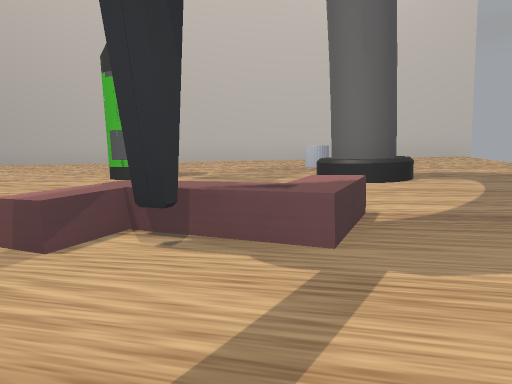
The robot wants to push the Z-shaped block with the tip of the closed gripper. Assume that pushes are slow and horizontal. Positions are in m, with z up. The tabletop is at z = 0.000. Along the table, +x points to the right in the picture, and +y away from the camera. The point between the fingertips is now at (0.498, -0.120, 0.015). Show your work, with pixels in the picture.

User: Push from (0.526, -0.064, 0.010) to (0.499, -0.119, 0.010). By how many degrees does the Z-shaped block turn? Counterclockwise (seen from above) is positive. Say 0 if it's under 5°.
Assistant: Center of mass: (206, 206)
Path: (239, 195) to (159, 219)
The line of the push goes through the center of mass.
That leaves almost no lever to turn it.
Answer: 0
